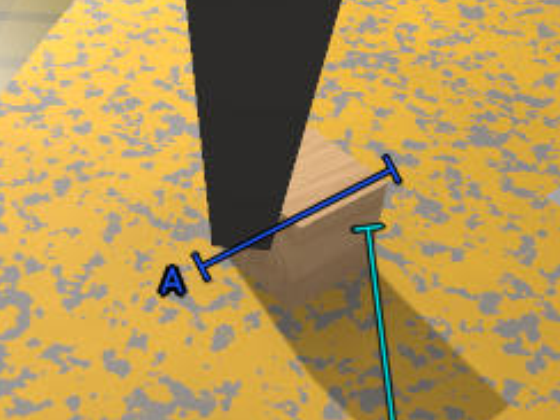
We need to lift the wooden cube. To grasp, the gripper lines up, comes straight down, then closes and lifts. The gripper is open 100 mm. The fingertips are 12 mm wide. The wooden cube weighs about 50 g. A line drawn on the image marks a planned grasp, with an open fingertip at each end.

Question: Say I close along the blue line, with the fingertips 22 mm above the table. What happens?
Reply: It's held firmly, and lifts cleanly.
